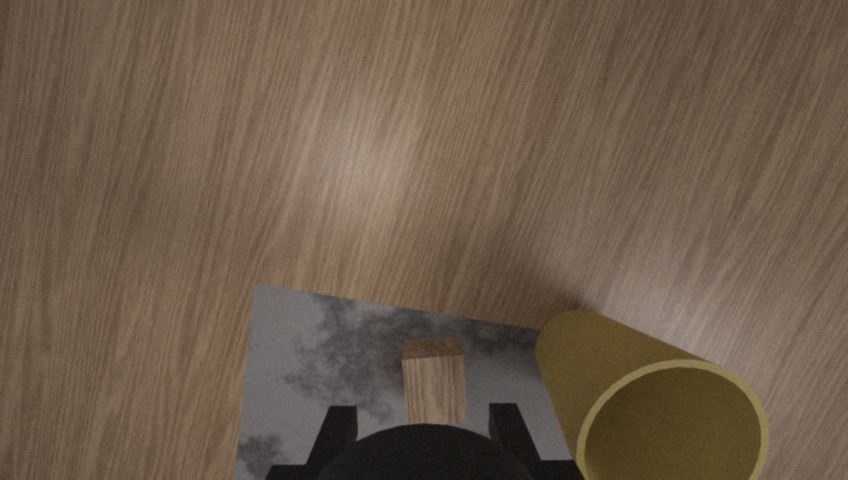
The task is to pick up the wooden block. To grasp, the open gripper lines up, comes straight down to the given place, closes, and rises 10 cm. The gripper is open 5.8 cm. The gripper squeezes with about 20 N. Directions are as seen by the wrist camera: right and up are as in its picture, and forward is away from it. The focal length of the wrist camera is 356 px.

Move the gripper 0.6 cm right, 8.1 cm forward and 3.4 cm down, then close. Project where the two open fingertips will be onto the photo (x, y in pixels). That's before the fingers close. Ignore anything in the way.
(389, 407) and (475, 406)

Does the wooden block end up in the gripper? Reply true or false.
true
